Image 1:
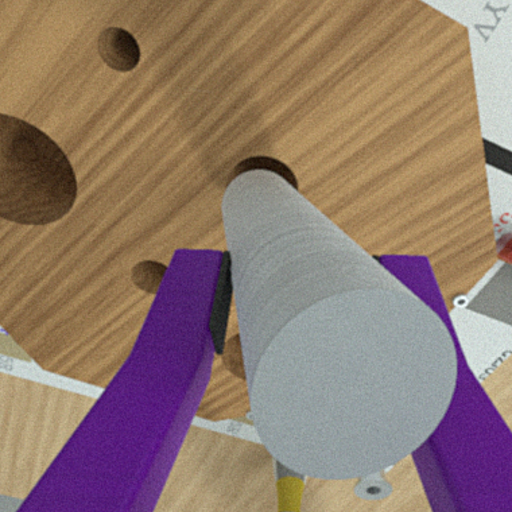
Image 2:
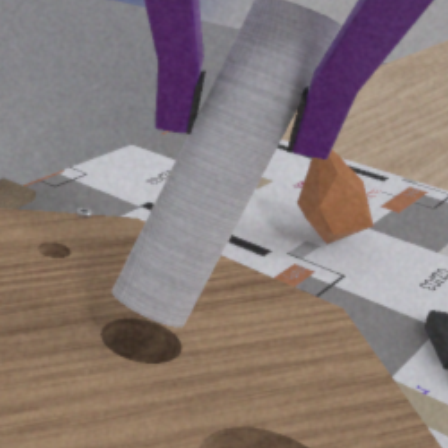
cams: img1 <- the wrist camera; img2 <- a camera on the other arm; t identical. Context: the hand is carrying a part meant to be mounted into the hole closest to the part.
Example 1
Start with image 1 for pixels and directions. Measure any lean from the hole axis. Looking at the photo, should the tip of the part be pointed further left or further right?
It should be pointed further right.
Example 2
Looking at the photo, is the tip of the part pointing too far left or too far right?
It's pointing too far left.
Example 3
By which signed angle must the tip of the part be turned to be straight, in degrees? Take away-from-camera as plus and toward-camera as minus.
-19.6°
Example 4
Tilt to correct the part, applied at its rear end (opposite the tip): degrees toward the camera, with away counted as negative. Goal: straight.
-19.6°
